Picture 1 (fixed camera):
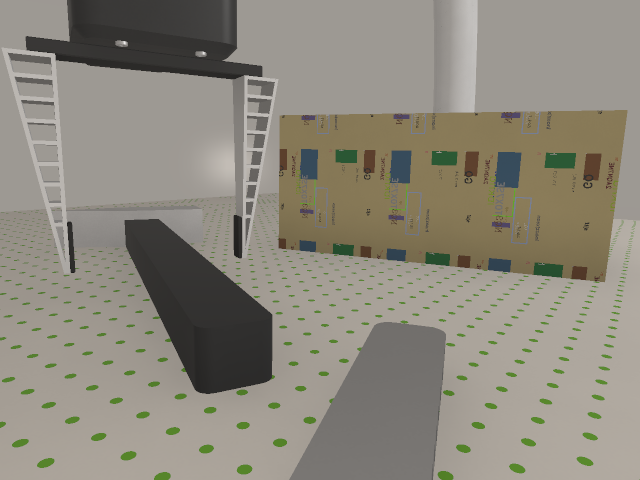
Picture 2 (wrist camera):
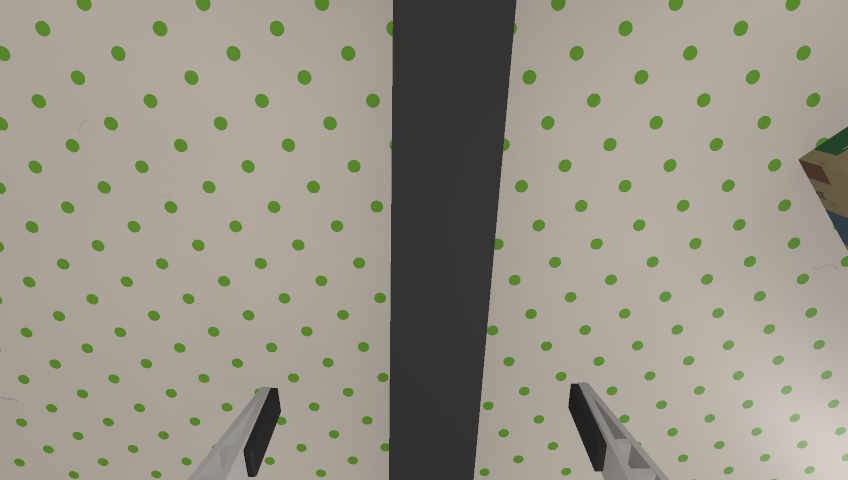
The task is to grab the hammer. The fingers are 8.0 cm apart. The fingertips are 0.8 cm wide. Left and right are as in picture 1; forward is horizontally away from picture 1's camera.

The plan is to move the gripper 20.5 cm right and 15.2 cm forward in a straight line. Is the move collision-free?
No
